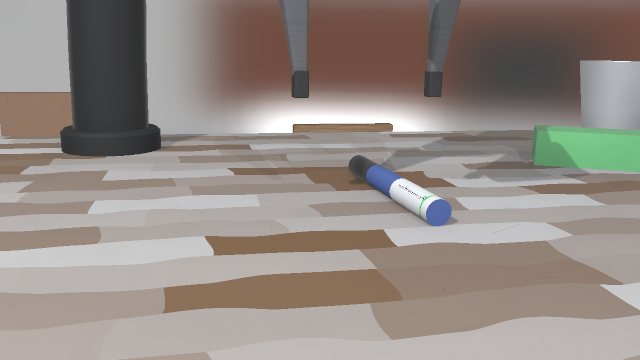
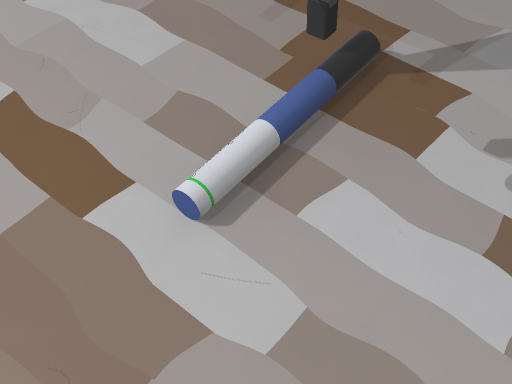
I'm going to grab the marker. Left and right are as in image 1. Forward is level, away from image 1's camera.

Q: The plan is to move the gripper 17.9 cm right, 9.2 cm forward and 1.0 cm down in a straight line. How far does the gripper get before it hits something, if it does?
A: All the way
